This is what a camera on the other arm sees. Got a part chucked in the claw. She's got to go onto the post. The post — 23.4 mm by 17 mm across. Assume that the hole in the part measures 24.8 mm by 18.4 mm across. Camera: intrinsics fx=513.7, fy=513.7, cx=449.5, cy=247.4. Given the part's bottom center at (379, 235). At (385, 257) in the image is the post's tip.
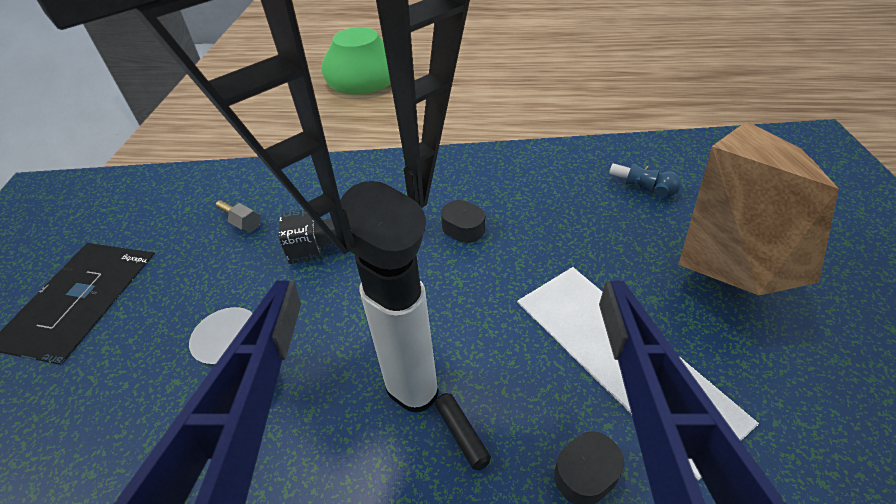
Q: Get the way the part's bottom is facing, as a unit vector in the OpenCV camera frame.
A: [-0.19, 0.48, 0.86]
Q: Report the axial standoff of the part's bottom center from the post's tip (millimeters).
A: 12.2 mm
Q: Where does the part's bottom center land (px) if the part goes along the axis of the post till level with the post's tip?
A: (384, 259)
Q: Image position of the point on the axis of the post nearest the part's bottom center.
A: (380, 232)
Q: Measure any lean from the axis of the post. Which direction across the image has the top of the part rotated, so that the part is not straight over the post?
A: Right
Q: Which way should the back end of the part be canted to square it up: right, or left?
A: It should be canted left.
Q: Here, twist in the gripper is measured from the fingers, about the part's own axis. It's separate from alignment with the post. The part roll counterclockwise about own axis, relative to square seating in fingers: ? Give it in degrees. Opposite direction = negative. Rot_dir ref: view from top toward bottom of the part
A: 21
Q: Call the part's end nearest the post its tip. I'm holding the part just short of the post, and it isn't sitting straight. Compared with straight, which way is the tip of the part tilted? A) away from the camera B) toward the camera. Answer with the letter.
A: A
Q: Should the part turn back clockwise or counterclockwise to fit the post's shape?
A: clockwise
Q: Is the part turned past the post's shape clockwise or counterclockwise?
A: counterclockwise
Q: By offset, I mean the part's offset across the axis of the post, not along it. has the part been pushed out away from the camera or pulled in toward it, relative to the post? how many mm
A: pulled in toward the camera, 1.1 mm
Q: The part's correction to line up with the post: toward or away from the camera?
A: Away
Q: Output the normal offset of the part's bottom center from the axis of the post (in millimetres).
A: 1.2 mm
